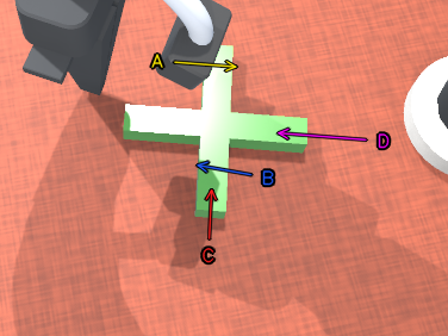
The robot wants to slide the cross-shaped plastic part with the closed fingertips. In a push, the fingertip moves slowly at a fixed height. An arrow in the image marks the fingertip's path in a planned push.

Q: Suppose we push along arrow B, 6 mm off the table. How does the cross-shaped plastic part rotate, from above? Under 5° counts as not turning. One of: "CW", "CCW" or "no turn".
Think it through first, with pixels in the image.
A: The push goes from (251, 174) to (197, 165).
In the image, it goes mostly left.
The center of mass is at (214, 128).
The push's line passes below the center of mass.
Pushing left, below the center of mass, turns it clockwise.
Answer: CW
